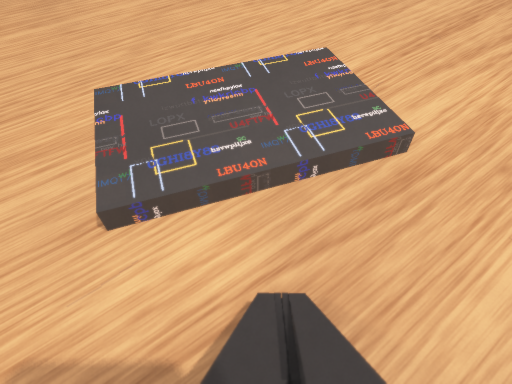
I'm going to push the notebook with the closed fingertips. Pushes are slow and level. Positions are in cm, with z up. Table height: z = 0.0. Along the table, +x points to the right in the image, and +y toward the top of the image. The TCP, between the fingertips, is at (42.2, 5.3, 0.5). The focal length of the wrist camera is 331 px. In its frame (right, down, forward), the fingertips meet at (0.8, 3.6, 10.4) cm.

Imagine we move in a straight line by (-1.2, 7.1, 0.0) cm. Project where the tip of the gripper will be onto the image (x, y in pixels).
(246, 154)

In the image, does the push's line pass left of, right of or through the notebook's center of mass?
Through it

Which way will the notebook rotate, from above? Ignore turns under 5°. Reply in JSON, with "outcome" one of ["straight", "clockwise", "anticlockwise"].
{"outcome": "straight"}
